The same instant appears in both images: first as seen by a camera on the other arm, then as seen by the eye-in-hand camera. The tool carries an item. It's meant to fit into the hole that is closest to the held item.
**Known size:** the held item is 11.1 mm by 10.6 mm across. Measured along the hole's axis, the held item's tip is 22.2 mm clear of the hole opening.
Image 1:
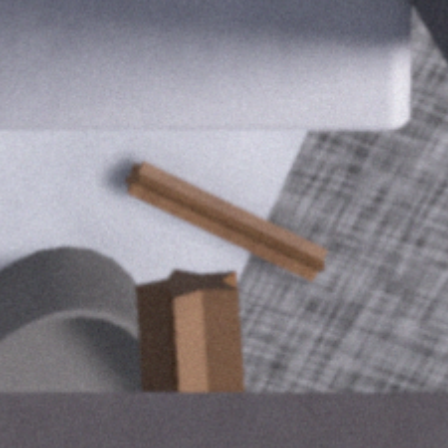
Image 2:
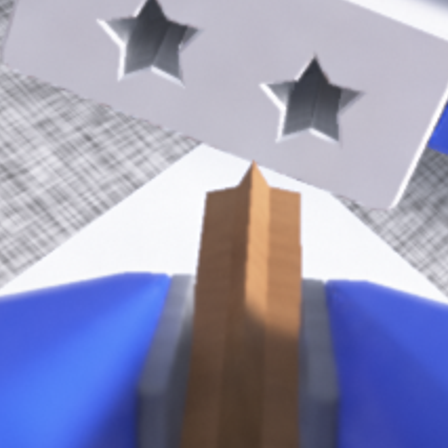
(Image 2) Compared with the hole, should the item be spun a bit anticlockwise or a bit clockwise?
clockwise

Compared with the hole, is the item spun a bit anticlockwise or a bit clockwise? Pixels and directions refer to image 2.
anticlockwise

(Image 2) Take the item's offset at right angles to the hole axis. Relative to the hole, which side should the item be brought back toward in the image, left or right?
Right

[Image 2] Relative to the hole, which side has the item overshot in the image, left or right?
Left

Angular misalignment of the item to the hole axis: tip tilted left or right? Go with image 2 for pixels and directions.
left

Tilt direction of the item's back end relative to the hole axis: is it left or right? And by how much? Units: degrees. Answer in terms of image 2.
right, 4.6 deg

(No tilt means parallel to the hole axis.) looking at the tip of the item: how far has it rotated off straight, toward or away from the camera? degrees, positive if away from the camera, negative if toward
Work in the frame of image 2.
+6.3°

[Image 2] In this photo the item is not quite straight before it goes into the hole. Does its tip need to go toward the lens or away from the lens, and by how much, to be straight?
Toward the lens, 6.3°

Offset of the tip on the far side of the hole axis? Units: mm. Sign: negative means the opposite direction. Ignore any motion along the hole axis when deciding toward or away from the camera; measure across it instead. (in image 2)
4.1

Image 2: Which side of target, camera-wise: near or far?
Far.
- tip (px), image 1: (191, 282)
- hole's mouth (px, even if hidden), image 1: (228, 85)
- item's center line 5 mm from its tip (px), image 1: (194, 330)
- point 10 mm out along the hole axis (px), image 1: (227, 183)
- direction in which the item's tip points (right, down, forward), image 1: [-0.06, -1.00, -0.02]
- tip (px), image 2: (253, 206)
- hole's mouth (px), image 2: (311, 104)
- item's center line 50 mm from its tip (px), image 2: (241, 423)
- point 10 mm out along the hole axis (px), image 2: (304, 138)
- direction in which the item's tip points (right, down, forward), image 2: [0.00, -0.43, 0.90]
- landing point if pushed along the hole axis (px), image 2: (274, 125)
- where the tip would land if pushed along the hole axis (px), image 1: (193, 73)
